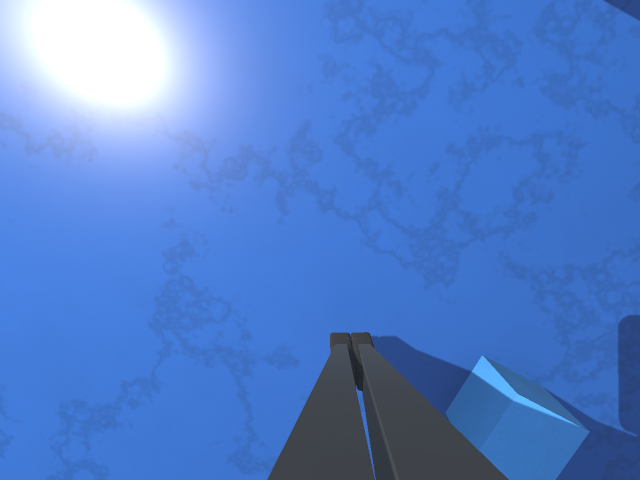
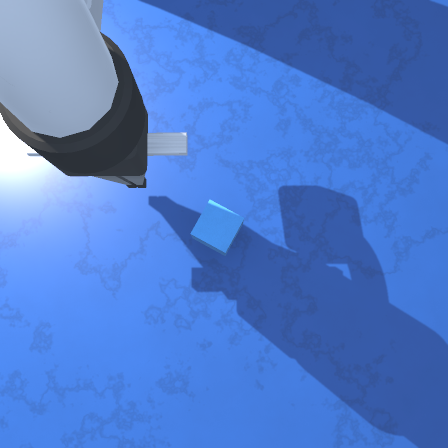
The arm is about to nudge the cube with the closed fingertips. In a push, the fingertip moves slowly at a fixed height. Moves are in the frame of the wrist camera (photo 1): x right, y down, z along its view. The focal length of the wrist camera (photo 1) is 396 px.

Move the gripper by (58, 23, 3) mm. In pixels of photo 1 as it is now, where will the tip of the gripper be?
(500, 398)

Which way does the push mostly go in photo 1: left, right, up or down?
right

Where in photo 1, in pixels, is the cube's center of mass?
(510, 421)

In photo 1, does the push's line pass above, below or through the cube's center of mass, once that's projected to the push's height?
Above it

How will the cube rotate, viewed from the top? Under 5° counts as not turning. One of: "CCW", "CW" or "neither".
CW
